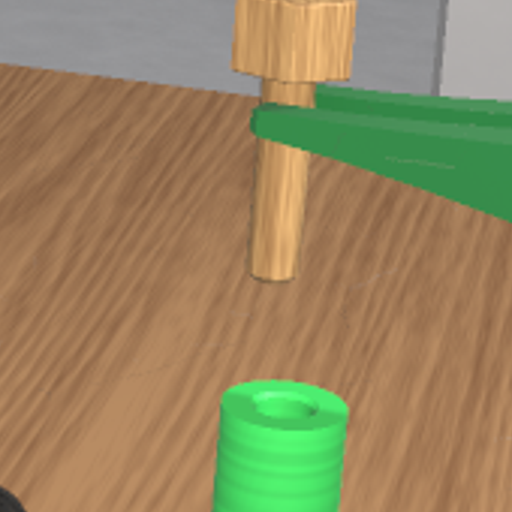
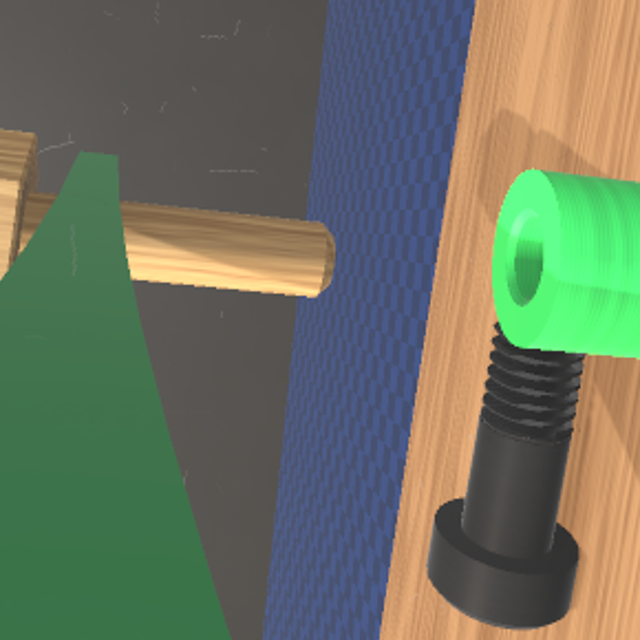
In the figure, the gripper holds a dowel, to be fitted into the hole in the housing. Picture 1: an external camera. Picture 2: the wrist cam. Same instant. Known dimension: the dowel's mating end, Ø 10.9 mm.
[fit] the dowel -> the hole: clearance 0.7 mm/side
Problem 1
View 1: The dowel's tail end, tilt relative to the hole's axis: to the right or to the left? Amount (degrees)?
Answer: 0.0°
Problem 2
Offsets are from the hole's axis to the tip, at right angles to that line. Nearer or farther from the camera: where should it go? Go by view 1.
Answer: farther
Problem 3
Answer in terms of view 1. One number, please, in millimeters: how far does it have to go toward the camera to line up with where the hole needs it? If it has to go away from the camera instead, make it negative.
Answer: -3.9 mm
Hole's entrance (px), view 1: (284, 404)
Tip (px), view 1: (271, 278)
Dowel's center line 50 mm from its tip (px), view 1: (292, 37)
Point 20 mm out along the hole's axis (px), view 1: (292, 311)
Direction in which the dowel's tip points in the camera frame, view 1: [-0.08, 0.98, 0.16]
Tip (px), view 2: (329, 260)
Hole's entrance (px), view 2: (524, 256)
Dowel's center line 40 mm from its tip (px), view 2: (53, 232)
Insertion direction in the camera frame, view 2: [0.98, 0.12, 0.16]
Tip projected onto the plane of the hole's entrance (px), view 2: (509, 279)
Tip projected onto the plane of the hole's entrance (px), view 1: (260, 410)
